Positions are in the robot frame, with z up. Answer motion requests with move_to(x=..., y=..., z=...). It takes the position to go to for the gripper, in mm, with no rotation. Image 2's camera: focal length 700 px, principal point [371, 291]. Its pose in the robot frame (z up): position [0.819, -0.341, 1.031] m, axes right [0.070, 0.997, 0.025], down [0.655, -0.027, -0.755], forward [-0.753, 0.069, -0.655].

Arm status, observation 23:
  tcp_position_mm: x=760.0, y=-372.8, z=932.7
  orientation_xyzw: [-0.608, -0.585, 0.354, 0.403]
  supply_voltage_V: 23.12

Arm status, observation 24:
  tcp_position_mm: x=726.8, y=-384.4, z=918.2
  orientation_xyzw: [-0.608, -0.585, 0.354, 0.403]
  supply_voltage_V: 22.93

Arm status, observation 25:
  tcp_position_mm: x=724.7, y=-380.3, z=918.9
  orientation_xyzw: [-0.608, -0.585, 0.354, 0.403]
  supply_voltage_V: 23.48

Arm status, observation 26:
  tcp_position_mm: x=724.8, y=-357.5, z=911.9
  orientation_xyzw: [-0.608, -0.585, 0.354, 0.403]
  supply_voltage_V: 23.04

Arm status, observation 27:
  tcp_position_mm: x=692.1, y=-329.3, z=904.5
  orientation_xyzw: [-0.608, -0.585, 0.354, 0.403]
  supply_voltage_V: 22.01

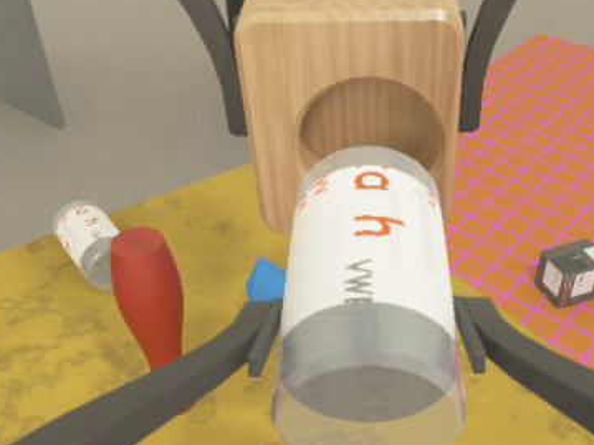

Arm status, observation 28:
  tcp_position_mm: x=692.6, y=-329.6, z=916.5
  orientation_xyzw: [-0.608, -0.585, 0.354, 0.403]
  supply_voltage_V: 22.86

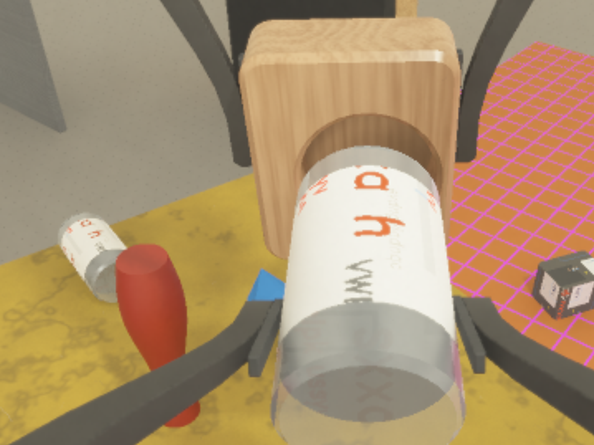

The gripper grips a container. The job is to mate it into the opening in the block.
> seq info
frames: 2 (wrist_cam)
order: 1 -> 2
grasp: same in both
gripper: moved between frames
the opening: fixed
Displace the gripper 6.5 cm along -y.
move_to(x=692.6, y=-394.6, z=916.5)
